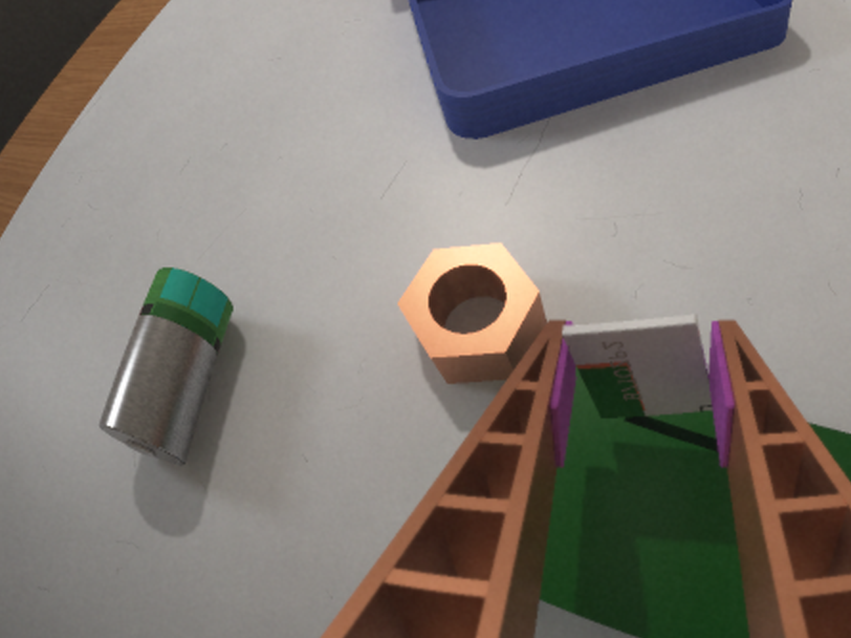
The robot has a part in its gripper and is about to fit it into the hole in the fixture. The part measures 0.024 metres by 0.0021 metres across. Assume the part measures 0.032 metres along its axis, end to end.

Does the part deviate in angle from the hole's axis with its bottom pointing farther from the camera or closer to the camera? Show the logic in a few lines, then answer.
Bottom at (657, 411)
30 mm back along its center line: (630, 331)
If it were straight, that would be at (661, 354)
The difference has a component of 21.4 px farther from the camera
At about 5.07 px/mm, that's 21.4 / 5.07 = 4.2 mm
Its upper end leans asin(4.2 / 30) = 8° that way, so its bottom points closer to the camera
Answer: closer
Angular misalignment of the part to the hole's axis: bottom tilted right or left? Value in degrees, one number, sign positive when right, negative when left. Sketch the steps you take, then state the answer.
Bottom at (657, 411)
30 mm back along its center line: (630, 331)
If it were straight, that would be at (661, 354)
The difference has a component of 33.7 px left
At about 5.72 px/mm, that's 33.7 / 5.72 = 5.9 mm
Its upper end leans asin(5.9 / 30) = 11° that way, so its bottom points right
Answer: +11
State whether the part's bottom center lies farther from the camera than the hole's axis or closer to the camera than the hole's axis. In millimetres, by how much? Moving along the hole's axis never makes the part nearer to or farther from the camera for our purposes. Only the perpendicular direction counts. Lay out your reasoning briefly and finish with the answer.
Bottom at (657, 411), hole at (678, 433)
Gap along the axis ≈ 8.7 mm
Pushed straight in, it lands at (656, 423)
Its miss has a component of 6.8 px farther from the camera
Scale that way ≈ 4.12 px/mm
Offset = 6.8 / 4.12 = 1.7 mm
Answer: 1.7 mm farther
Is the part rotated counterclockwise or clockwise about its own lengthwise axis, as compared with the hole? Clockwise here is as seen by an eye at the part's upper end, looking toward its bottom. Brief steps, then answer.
Across its bottom, its midline runs from (601, 415) to (713, 406)
Matched to the hole, that would run from (606, 398) to (711, 424)
So it's rolled about 21° counterclockwise
Answer: counterclockwise
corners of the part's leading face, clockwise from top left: (602, 410), (713, 402), (714, 410), (601, 419)
